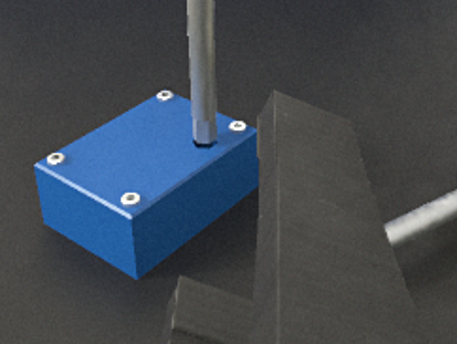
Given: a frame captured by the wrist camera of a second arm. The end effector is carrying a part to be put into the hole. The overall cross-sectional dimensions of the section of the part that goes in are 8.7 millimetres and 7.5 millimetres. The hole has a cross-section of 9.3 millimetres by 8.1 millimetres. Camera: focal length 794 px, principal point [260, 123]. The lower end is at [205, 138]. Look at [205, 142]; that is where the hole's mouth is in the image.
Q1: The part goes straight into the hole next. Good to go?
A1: Yes. It's lined up and straight, so push it straight in.

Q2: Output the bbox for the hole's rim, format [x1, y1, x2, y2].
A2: [192, 135, 217, 148]

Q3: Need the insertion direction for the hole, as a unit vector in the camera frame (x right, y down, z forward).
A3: [-0.01, 0.84, 0.54]

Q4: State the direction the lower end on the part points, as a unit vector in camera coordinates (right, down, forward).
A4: [-0.01, 0.84, 0.54]

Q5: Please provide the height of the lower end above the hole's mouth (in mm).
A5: 1.4 mm

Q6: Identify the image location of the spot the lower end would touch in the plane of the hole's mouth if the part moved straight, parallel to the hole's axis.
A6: [205, 141]
